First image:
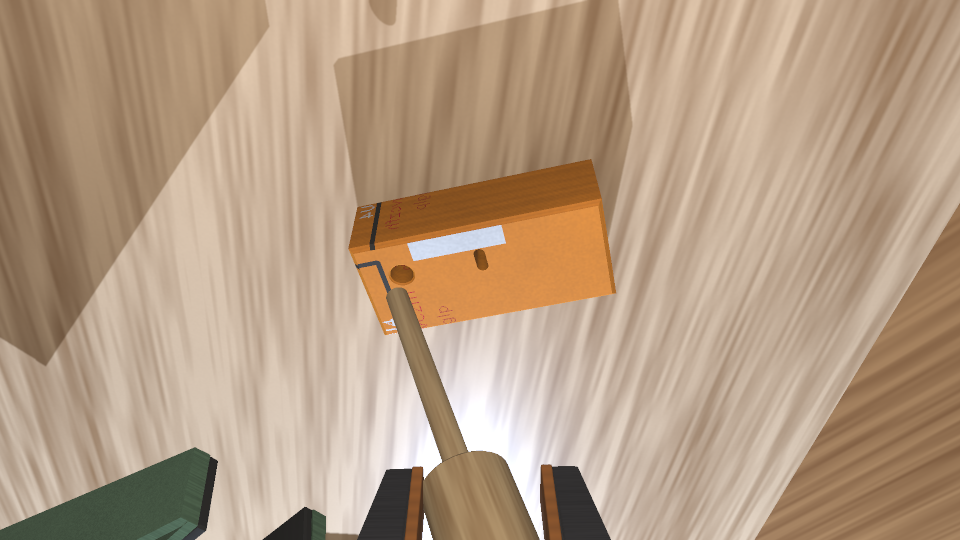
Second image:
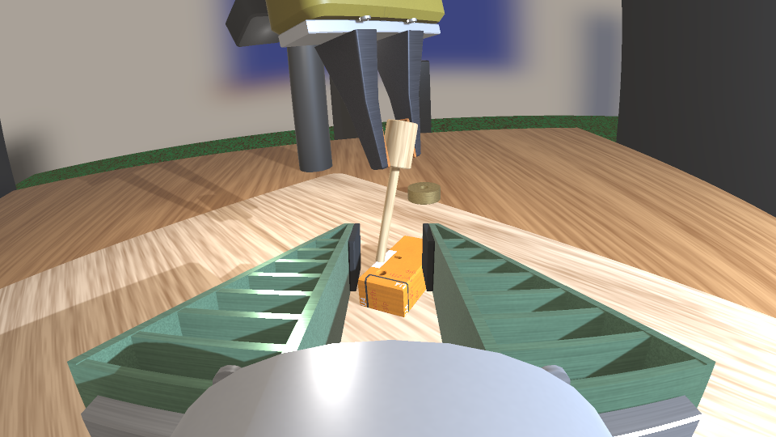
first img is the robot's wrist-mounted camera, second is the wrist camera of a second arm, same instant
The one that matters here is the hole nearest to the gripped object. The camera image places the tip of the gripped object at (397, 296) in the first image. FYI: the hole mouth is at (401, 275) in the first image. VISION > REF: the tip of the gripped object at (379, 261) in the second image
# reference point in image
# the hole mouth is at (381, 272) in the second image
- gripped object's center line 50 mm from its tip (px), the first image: (465, 483)
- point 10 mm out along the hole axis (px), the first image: (398, 304)
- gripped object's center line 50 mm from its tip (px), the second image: (395, 165)
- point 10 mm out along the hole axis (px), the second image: (380, 255)
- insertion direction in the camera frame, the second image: [0.05, 0.91, 0.40]
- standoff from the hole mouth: 7 mm
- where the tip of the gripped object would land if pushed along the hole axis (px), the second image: (380, 273)
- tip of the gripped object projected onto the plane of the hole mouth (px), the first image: (399, 275)
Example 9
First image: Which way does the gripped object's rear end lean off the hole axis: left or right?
right
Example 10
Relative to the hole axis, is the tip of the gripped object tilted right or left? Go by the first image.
left
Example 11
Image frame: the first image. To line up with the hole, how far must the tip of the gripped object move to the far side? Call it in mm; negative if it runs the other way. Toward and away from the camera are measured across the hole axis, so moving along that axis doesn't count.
0
